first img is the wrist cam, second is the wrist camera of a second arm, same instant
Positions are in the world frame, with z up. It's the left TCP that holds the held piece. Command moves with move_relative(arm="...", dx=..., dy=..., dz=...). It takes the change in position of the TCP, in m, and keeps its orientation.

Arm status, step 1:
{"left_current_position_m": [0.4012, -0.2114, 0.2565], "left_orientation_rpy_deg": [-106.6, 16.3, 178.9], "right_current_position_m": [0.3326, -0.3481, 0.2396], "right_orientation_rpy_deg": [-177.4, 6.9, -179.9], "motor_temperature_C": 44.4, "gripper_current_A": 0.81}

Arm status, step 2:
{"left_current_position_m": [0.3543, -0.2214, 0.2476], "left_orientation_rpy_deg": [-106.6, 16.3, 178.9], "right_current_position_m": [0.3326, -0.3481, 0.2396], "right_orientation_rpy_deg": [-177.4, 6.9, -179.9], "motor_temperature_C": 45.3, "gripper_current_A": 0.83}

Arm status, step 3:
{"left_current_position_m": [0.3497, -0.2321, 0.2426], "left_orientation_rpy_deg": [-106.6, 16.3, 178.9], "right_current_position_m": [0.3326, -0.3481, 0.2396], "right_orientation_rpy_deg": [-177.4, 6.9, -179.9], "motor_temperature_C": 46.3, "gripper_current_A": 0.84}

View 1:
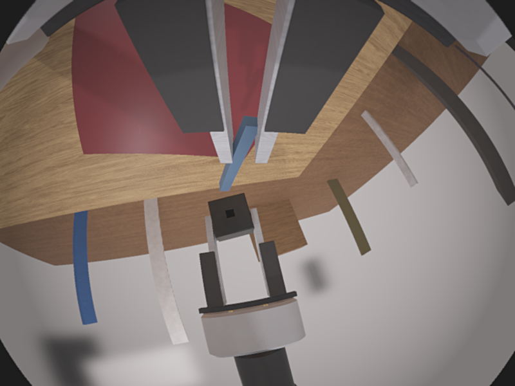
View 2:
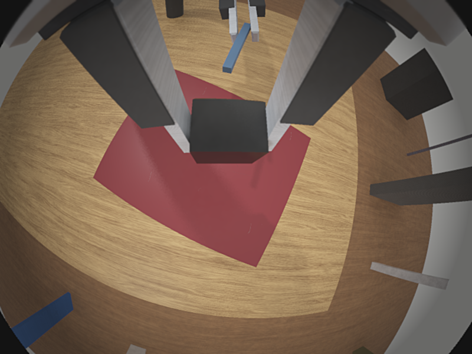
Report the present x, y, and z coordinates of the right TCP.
[0.3326, -0.3481, 0.2396]
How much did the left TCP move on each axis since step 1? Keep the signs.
[-0.0515, -0.0207, -0.0139]
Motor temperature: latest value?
46.3 C
